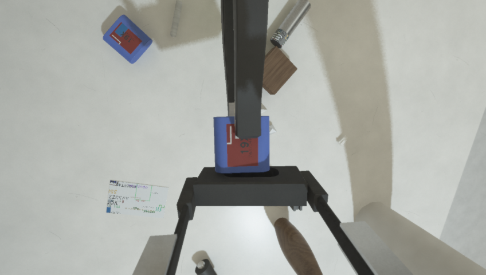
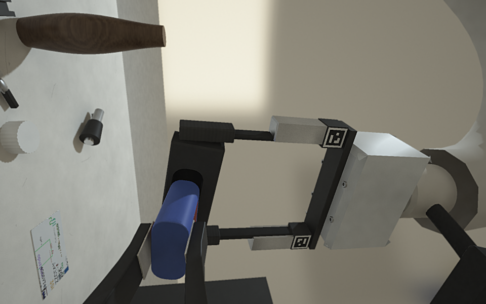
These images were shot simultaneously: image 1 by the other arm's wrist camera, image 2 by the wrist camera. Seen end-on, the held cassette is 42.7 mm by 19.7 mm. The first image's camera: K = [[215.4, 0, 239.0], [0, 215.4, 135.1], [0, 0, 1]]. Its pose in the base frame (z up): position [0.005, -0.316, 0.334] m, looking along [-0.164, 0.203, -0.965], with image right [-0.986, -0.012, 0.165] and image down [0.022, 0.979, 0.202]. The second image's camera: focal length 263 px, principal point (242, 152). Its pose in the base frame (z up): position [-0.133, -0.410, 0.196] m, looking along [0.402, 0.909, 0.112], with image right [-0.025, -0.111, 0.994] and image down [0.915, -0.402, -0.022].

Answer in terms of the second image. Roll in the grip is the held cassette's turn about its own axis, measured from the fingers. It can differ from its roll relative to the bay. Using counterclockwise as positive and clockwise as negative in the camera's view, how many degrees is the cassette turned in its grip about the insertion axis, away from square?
-9.9°
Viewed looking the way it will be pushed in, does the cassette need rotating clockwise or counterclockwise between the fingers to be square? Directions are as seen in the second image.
counterclockwise
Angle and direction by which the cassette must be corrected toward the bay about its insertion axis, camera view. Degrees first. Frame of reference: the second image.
5.5° clockwise
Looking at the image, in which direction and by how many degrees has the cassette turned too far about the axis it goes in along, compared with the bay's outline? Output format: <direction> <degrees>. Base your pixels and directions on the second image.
counterclockwise 5.5
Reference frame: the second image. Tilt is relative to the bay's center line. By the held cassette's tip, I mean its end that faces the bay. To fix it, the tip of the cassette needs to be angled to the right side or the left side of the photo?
It needs to be angled to the left side.
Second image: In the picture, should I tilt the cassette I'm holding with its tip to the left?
Yes
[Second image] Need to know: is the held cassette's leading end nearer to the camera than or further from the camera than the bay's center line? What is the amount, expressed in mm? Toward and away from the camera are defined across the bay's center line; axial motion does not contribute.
Further, 7.0 mm
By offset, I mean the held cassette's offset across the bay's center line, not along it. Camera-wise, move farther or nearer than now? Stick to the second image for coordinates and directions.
Nearer
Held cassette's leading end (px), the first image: (242, 169)
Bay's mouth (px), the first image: (251, 172)
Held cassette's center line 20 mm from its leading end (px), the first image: (241, 144)
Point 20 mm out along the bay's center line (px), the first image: (250, 147)
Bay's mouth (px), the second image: (184, 196)
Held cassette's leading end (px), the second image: (183, 206)
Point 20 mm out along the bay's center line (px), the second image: (181, 215)
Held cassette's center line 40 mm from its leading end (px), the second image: (169, 250)
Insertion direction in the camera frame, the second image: [-0.10, -0.44, 0.89]
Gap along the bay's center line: 2.5 mm
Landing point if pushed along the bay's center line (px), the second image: (184, 204)
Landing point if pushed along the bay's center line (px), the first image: (242, 172)
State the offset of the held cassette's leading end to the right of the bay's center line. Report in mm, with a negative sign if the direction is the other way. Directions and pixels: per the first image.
-7.0
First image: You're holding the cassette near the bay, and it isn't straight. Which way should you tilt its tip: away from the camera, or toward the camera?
away
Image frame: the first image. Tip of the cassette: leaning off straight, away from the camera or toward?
Toward
